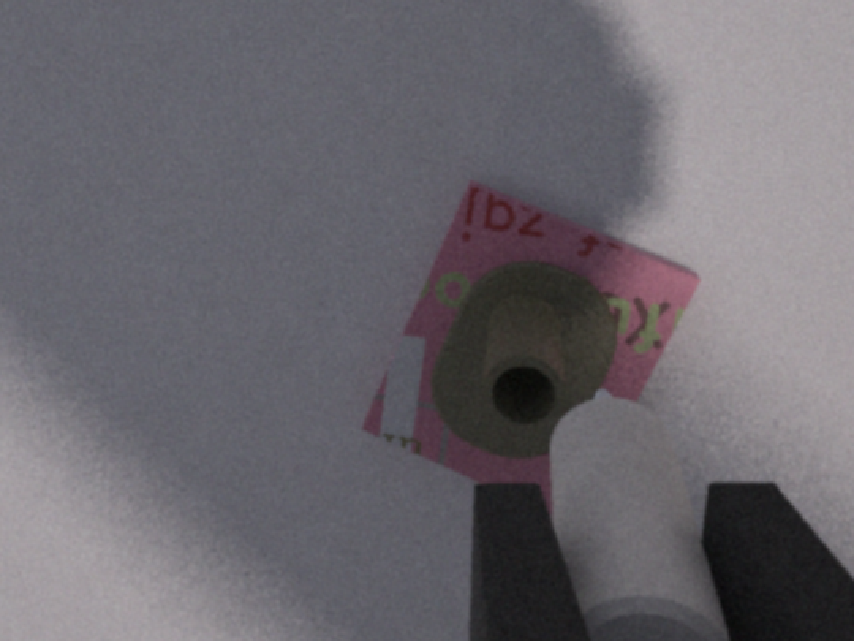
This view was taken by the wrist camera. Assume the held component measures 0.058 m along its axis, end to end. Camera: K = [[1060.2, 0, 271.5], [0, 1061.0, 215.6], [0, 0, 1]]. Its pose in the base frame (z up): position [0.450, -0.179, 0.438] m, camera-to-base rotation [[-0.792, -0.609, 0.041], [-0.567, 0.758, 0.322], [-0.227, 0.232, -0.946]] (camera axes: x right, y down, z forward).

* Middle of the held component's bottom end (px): (602, 394)
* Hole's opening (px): (523, 395)
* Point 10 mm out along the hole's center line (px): (523, 424)
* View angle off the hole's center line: 22.7 deg
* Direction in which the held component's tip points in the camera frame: [0.23, -0.25, 0.94]
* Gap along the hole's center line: 7.1 mm
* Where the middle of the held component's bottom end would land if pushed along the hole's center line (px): (598, 374)
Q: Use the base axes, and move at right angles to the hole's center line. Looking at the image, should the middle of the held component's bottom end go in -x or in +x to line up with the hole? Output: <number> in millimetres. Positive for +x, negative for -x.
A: +5.8
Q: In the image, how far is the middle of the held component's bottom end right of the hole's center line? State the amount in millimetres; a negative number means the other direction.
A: +10.5
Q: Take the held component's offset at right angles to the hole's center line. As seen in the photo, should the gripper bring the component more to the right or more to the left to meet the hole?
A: It should bring it more to the left.
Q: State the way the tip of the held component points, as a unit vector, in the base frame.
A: [0.01, -0.02, -1.00]
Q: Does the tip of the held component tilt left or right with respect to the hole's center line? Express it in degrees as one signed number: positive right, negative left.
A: +0.2
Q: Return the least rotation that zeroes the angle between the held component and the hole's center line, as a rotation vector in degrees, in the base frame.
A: [1, 1, 0]
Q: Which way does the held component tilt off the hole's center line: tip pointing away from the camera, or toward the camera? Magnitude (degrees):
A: Toward, 1.1 deg
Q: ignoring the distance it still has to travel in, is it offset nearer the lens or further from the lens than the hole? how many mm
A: nearer the lens, 2.7 mm
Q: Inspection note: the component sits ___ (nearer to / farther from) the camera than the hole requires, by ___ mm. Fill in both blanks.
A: Nearer to, 2.7 mm
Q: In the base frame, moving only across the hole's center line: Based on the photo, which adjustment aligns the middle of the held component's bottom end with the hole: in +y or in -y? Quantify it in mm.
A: +y, 9.2 mm
